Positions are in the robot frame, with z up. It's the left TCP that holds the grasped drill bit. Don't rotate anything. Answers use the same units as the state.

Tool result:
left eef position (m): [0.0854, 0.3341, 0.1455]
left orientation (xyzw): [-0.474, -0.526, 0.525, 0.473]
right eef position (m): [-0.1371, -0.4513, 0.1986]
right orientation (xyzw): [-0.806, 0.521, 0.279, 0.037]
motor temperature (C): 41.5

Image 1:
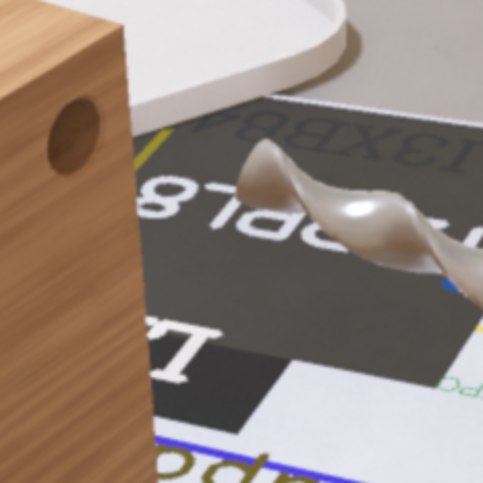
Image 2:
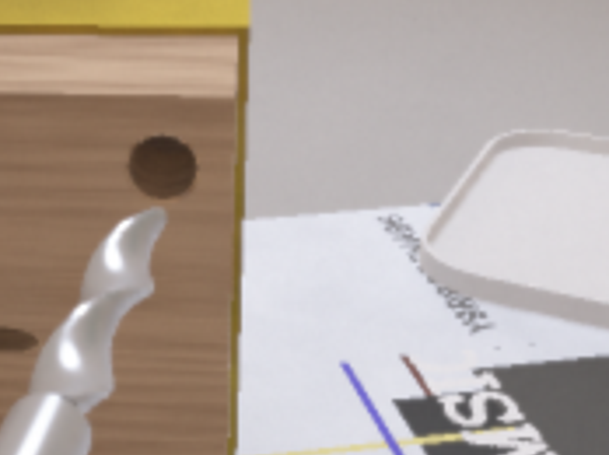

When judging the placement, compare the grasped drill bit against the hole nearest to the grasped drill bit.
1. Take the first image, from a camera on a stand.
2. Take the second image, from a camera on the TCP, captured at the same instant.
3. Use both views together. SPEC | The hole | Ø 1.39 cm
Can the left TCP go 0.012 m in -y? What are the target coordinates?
[0.0854, 0.3221, 0.1455]
